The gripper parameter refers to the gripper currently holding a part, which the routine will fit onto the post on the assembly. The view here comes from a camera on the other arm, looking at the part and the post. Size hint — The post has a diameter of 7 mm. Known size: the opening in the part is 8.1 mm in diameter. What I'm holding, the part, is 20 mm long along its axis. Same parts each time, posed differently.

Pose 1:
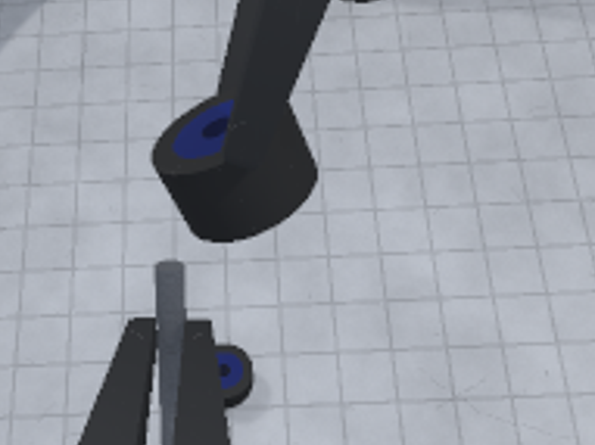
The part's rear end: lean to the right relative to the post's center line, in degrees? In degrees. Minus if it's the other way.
-24.7
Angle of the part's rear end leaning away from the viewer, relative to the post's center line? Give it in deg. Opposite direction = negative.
-15.2
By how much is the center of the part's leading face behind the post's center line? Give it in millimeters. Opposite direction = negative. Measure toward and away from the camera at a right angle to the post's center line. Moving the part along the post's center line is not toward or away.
19.0

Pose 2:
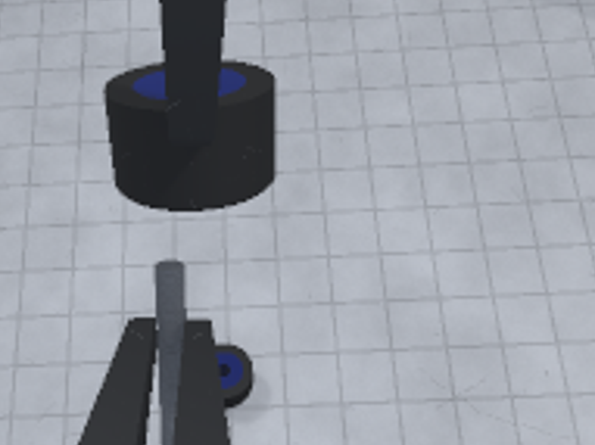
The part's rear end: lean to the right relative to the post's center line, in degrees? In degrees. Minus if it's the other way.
-2.8
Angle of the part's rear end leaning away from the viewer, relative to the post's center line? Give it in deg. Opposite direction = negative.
-7.0
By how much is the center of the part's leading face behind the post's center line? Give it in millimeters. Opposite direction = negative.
-2.6

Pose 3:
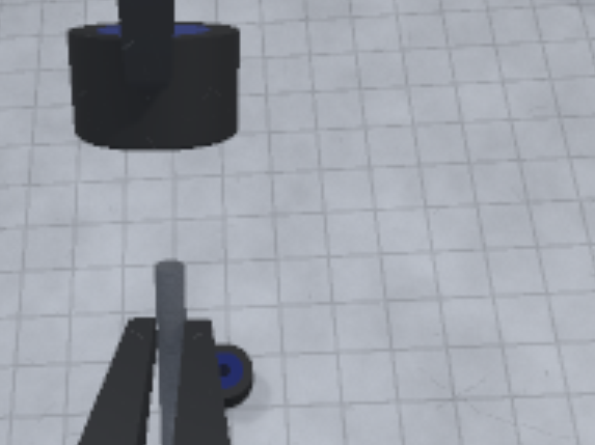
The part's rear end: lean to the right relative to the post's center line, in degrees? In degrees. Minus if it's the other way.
0.0
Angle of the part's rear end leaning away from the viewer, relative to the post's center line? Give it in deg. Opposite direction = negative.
0.0
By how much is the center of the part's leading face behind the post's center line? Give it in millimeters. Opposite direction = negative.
-0.1

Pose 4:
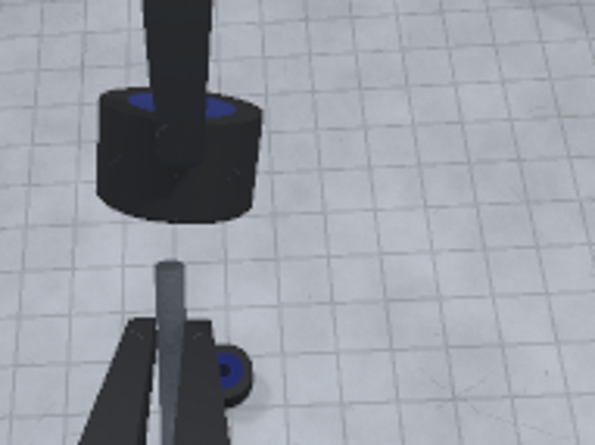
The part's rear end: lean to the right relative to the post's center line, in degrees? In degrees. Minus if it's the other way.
5.7
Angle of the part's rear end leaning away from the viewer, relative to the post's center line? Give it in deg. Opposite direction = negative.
-1.0

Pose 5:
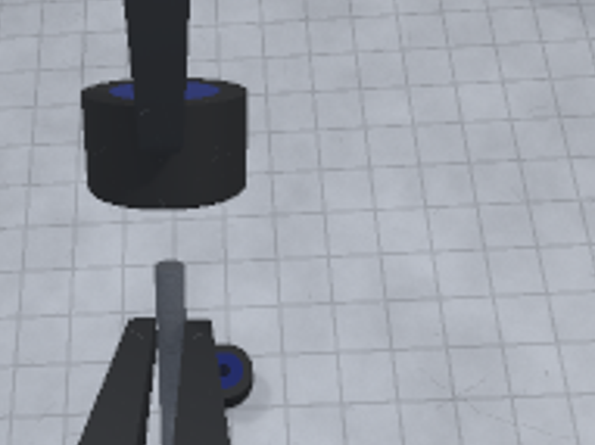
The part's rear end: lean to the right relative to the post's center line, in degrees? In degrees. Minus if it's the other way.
0.0
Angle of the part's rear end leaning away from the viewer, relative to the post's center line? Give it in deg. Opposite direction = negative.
0.0
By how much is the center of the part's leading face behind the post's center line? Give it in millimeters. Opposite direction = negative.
0.0

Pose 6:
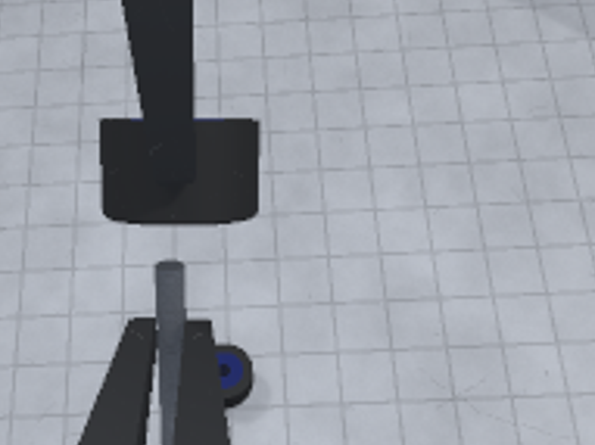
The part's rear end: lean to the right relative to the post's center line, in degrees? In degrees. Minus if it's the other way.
0.9
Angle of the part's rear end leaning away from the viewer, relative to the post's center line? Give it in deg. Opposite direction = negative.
10.3
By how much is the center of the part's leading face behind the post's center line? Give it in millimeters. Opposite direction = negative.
-0.2

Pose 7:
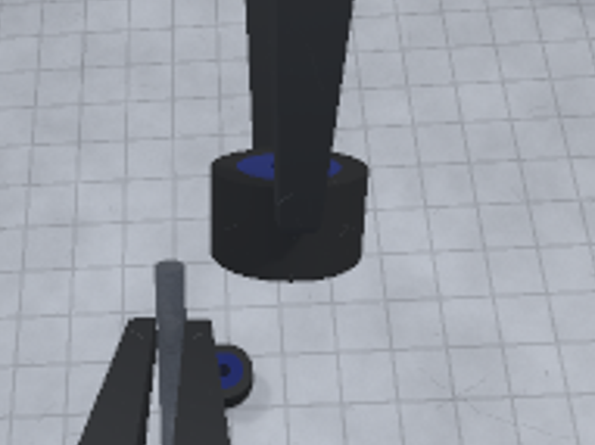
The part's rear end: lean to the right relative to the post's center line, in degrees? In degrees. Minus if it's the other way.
0.0
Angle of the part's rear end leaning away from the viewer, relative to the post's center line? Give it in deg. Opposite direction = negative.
0.0
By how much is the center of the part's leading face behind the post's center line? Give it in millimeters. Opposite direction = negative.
2.2

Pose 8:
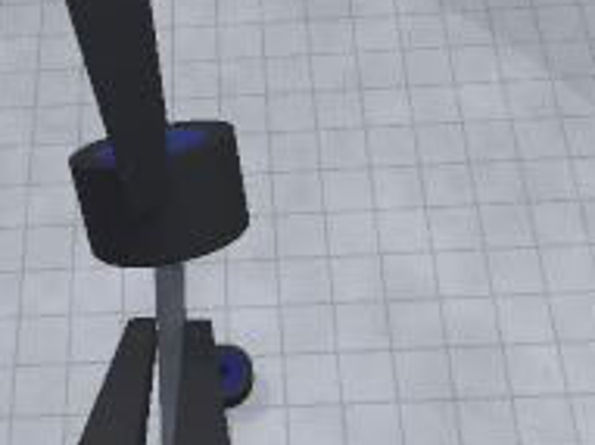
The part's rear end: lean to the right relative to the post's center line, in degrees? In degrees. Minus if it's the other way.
-9.8
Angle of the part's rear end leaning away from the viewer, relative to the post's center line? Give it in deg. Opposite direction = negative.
0.8
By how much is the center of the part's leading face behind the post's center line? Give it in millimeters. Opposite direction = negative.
-7.9
